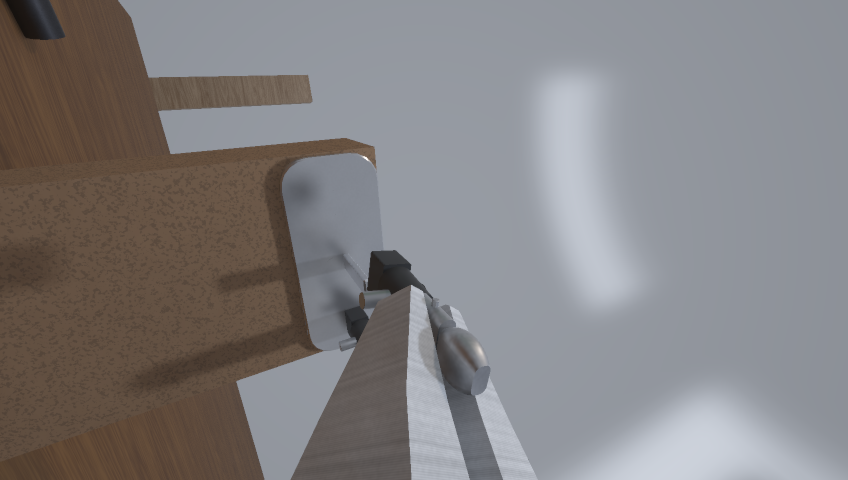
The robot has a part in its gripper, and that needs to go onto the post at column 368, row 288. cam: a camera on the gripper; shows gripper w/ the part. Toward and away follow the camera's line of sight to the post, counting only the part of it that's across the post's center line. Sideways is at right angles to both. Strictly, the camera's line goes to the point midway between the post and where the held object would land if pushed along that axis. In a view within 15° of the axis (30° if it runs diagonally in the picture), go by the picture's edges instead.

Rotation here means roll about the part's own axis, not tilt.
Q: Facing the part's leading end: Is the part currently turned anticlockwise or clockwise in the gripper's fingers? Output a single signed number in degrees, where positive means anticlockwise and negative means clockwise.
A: -30

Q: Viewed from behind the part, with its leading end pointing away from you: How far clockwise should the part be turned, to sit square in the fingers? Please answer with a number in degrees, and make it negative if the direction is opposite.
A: 30

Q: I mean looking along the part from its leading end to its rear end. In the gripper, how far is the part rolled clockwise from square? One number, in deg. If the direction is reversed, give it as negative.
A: 30

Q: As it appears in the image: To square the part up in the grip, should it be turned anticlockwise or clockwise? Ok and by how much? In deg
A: 30 degrees clockwise

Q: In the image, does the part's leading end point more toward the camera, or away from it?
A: Away
